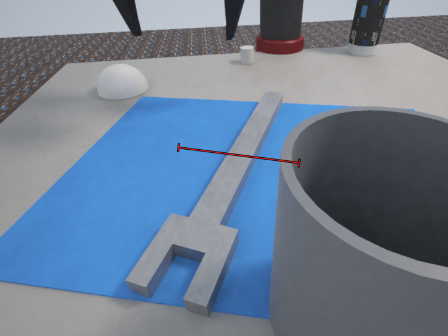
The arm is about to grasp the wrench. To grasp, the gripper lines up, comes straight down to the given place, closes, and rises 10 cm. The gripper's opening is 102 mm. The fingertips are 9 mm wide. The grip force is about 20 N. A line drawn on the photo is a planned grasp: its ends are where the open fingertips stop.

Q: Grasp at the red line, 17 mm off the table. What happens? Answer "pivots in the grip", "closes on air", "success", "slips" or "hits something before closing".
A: closes on air
